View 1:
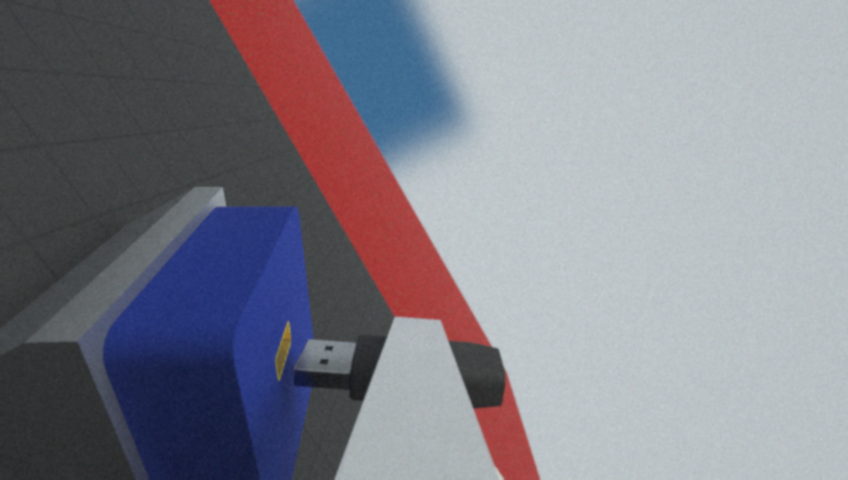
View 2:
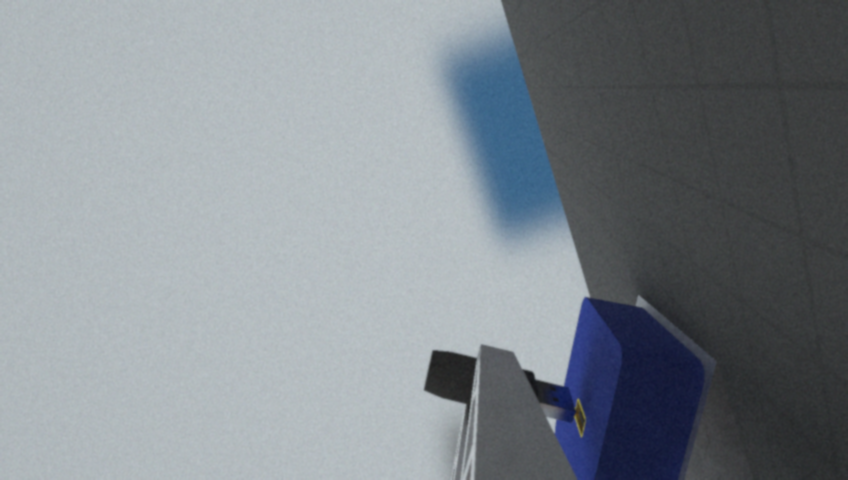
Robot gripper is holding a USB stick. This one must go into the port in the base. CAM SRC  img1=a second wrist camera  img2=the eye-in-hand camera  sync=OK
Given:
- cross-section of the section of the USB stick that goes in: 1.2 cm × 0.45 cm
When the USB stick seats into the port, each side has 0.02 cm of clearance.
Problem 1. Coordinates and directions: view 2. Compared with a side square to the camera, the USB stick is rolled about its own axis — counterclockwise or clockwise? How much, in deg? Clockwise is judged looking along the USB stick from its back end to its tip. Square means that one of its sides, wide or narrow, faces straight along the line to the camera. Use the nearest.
clockwise, 33 degrees
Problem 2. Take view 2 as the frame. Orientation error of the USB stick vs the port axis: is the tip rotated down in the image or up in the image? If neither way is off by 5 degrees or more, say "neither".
neither
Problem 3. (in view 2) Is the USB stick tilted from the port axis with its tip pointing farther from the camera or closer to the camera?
farther
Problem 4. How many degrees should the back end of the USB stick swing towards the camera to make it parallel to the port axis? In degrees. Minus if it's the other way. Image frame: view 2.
-6
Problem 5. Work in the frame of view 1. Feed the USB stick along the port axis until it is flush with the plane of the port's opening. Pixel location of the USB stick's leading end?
[285, 361]
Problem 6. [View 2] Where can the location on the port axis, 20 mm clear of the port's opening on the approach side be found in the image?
[514, 402]
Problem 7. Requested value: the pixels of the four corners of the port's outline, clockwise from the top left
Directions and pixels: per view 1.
[288, 323], [290, 340], [278, 378], [275, 360]
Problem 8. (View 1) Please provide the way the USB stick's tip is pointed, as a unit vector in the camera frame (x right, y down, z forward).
[-1.00, -0.08, -0.03]
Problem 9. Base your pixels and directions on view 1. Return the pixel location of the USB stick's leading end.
[301, 361]
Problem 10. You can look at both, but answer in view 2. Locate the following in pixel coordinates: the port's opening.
[579, 417]
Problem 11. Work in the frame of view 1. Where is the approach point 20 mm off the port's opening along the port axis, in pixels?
[374, 347]
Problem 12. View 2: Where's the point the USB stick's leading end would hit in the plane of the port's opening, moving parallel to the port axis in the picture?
[582, 407]
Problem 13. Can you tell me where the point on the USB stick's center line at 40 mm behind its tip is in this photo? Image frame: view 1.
[477, 374]
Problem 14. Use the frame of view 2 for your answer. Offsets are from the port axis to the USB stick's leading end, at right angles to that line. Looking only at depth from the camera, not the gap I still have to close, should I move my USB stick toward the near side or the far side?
Toward the far side.
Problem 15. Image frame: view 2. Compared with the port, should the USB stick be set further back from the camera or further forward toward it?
Further back
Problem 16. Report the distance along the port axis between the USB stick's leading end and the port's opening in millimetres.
3.5 mm
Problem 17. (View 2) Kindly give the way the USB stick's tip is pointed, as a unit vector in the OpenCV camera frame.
[0.97, 0.22, -0.06]
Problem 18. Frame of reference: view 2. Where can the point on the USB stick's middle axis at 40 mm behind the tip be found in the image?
[443, 373]
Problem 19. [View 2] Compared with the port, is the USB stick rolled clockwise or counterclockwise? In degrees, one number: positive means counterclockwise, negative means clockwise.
-8
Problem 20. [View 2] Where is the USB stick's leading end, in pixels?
[570, 404]
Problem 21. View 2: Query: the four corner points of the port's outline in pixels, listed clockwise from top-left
[578, 399], [585, 420], [581, 435], [574, 414]
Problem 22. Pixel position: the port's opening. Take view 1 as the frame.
[283, 349]
